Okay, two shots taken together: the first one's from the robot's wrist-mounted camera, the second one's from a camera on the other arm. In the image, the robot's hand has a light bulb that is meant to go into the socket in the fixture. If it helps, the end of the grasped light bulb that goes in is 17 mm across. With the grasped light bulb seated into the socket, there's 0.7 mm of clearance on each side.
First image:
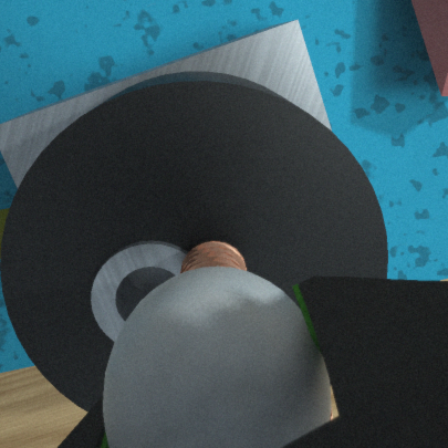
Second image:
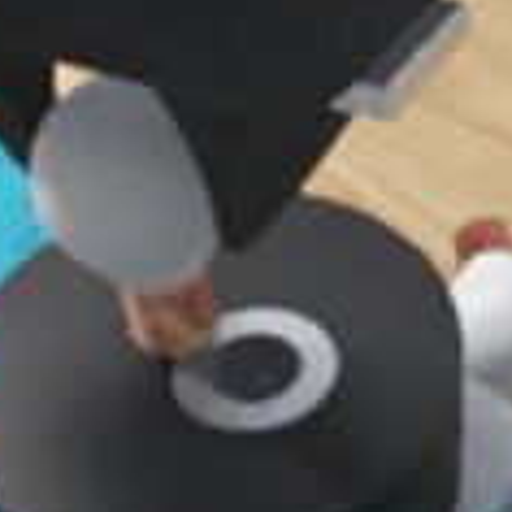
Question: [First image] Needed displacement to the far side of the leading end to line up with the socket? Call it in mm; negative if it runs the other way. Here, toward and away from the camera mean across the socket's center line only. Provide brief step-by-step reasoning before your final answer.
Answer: The first image: leading end at [213, 270], socket at [151, 299]
The second image: leading end at [176, 326], socket at [254, 366]
Let g be the gap along the axis, d the offset away from the first image's camera, and s the offset to the right in the first image
s ≈ 15.5 mm
In the first image it looks -8.6 mm out along the axis: 0.55 g + 0.83 d - 0.1 s = -8.6
In the second image it looks -13.6 mm across the axis (right is positive): 0.96 d - 0.27 s = -13.6
Solving: g = 2.0 mm, d = -9.8 mm
Answer: 9.8
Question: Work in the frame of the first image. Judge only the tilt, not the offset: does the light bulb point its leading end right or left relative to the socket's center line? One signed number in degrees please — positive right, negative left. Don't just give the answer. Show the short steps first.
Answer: Leading end at [213, 270]
30 mm back along its center line: [215, 349]
If it were straight, that would be at [219, 355]
The difference has a component of 4.0 px left
At about 5.38 px/mm, that's 4.0 / 5.38 = 0.7 mm
Its rear end leans asin(0.7 / 30) = 1° that way, so its leading end points right
Answer: 1
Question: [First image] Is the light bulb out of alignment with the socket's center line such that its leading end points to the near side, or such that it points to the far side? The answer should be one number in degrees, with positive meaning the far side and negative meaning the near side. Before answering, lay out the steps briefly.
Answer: Leading end at [213, 270]
30 mm back along its center line: [215, 349]
If it were straight, that would be at [219, 355]
The difference has a component of 5.8 px to the near side
At about 4.84 px/mm, that's 5.8 / 4.84 = 1.2 mm
Its rear end leans asin(1.2 / 30) = 2° that way, so its leading end points to the far side
Answer: 2
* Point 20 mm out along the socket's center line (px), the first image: [141, 354]
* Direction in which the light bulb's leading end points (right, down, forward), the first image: [-0.03, -0.13, 0.99]
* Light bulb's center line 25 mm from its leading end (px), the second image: [151, 230]
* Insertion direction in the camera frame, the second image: [0.06, 0.69, 0.72]
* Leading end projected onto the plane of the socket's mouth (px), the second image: [177, 333]
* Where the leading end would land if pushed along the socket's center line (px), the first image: [213, 267]
